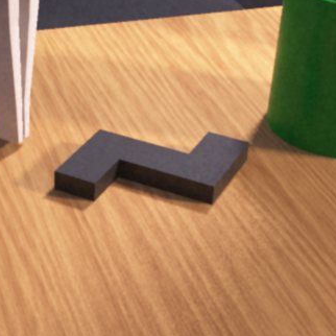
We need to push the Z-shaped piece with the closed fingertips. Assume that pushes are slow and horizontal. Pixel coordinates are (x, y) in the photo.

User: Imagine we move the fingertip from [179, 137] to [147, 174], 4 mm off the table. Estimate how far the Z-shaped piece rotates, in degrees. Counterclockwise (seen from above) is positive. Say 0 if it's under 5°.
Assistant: 0
